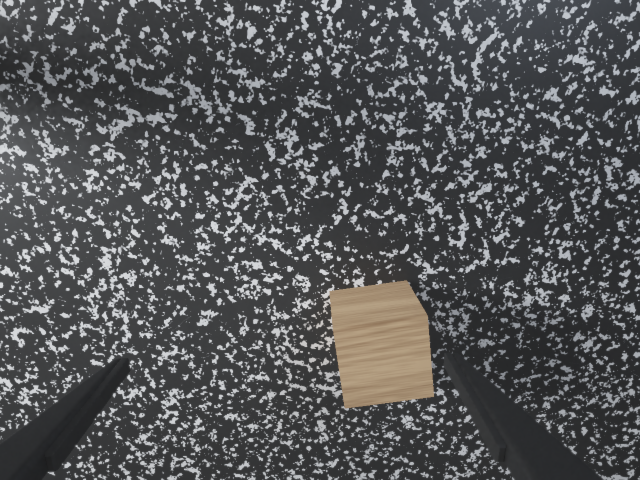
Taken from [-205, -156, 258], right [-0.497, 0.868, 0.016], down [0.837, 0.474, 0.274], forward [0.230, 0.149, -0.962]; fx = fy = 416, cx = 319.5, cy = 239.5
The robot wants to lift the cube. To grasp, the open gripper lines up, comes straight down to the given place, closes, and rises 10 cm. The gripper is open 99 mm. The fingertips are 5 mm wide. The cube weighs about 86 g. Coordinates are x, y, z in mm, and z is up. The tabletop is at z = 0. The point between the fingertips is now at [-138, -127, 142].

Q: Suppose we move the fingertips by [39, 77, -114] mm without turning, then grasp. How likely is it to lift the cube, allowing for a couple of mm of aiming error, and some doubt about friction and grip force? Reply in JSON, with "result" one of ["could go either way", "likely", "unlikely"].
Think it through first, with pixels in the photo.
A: Open fingertips: [298, 362] and [454, 359]
Their height above the table: 28 mm
Way in: clear.
The fingers overlap it by 25 mm from their tips.
Width at the pads: 52 mm
Once gripped, the pads press on it about 5° from head-on.
Weight: about 86 g
Center of mass: [377, 340], 14 mm horizontally from the middle of where it's gripped
The pads can hold that.
Answer: {"result": "likely"}

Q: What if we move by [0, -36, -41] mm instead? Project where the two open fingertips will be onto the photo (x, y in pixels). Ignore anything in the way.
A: [90, 267] and [339, 263]

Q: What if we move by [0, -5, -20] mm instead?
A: [141, 326] and [416, 322]

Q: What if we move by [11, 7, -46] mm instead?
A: [180, 331] and [410, 327]
